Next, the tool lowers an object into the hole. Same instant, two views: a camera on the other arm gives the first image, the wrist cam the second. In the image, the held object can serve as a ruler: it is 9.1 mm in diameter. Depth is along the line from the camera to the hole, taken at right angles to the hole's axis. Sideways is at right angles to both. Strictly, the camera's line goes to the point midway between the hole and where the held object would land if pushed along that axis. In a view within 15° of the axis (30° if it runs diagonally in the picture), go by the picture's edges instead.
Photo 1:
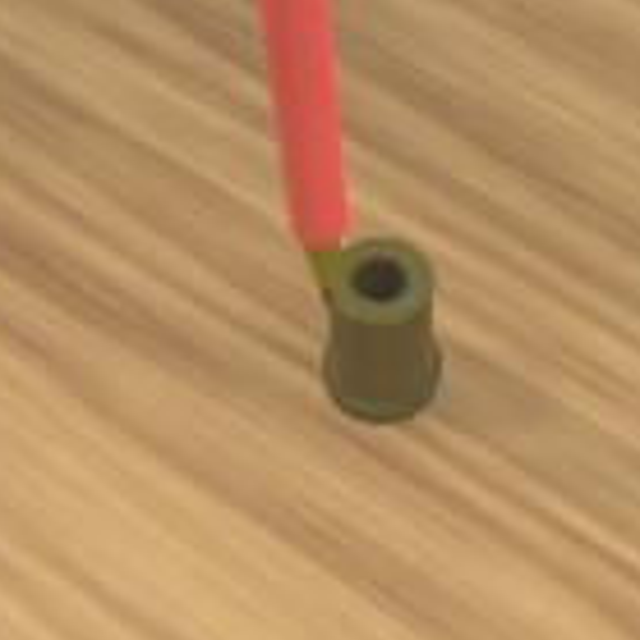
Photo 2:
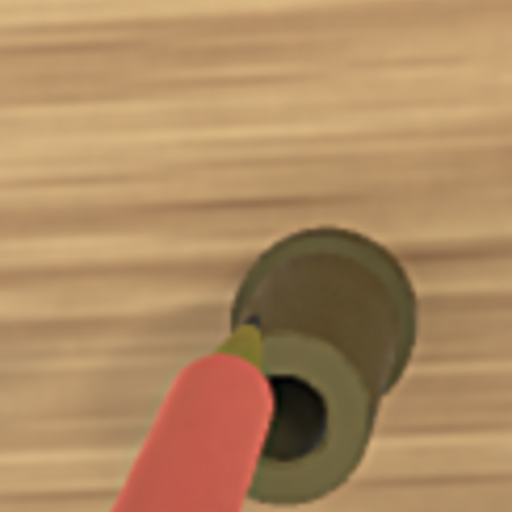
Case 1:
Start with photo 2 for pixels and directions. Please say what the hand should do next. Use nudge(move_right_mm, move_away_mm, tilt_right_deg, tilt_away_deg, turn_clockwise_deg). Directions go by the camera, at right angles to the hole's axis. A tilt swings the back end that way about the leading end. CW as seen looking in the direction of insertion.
nudge(7.2, 12.3, -3, 1, 0)
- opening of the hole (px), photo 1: [380, 278]
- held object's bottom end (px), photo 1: [328, 303]
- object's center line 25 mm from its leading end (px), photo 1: [316, 204]
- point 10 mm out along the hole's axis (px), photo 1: [379, 244]
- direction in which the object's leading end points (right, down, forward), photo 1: [0.04, 0.55, 0.83]
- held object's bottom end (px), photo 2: [254, 318]
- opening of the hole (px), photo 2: [282, 420]
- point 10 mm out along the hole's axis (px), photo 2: [264, 461]
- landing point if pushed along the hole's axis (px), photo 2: [271, 288]
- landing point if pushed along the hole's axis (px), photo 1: [330, 333]

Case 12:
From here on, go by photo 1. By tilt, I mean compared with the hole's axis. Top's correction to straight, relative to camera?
3° toward the camera.

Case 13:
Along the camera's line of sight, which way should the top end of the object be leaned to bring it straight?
Toward the camera
